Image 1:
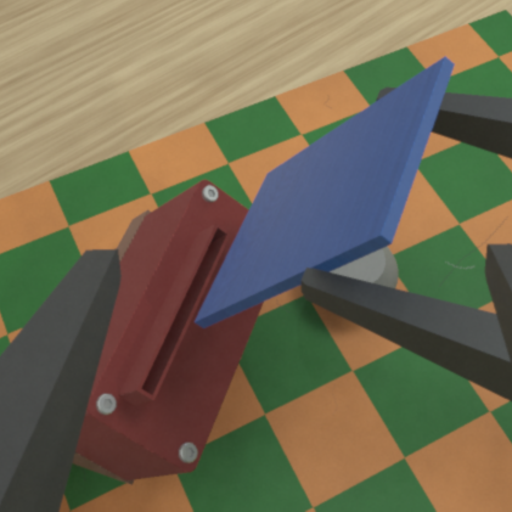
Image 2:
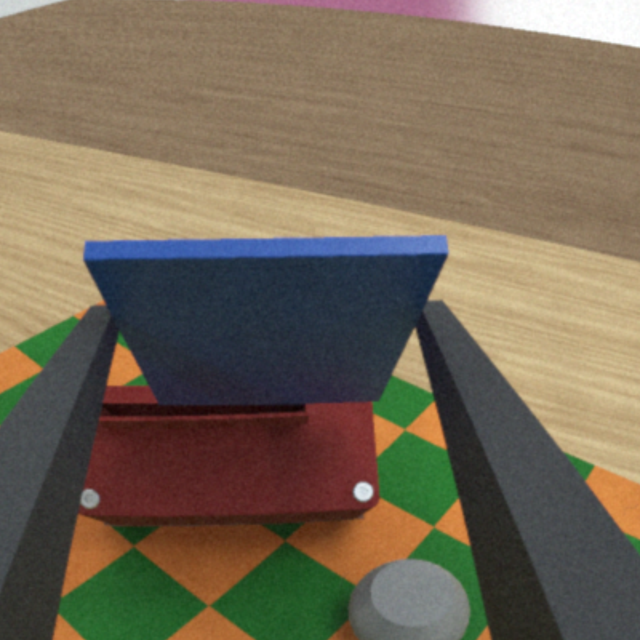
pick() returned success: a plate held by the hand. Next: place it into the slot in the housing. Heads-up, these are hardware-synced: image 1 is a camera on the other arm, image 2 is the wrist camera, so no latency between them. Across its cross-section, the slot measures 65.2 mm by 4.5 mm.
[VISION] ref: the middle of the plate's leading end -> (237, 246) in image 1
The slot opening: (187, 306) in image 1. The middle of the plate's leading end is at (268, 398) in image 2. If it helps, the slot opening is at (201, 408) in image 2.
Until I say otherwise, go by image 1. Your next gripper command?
Tilt the plate's tail end 2° toward the bottom of the picture, pivoting on its leading end. Shift the plate 12 mm toward the bottom of the picture and 18 mm to the near side. Then slide it straight in.

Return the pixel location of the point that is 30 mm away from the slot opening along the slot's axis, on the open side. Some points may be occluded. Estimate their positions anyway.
(233, 286)

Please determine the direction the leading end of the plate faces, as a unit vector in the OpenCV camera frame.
[-0.55, 0.36, 0.76]

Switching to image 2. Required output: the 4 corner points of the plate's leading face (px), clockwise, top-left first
(159, 392), (377, 389), (378, 401), (159, 405)

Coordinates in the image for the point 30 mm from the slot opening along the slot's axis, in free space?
(191, 385)

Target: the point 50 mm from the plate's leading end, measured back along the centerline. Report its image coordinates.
(267, 339)

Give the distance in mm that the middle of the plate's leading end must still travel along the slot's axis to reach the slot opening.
16 mm

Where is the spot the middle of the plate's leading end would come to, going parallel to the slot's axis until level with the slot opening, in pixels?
(268, 410)

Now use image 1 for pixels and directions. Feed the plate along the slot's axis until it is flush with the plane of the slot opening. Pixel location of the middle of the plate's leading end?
(213, 257)

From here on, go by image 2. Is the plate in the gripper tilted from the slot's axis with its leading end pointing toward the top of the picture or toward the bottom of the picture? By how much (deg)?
Down, 2°

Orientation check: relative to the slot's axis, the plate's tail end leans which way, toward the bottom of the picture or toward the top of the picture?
Up
